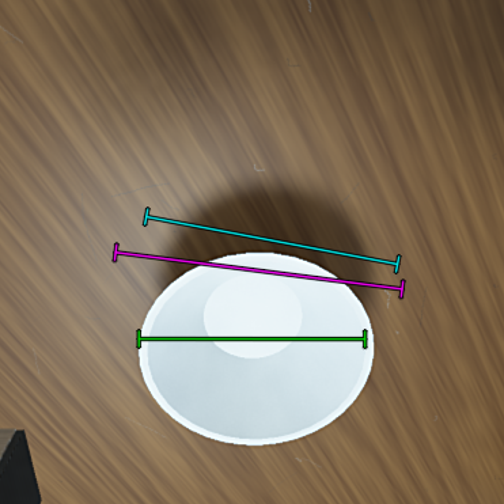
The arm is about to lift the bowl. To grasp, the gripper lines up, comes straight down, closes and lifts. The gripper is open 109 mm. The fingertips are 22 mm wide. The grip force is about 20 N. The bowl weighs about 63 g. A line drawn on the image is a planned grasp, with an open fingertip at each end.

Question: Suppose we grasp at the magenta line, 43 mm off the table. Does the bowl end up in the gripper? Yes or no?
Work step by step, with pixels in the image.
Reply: Open fingertips: [115, 252] and [402, 289]
Way in: clear.
Between the pads: nothing. They close 6 mm short of it.
Answer: No
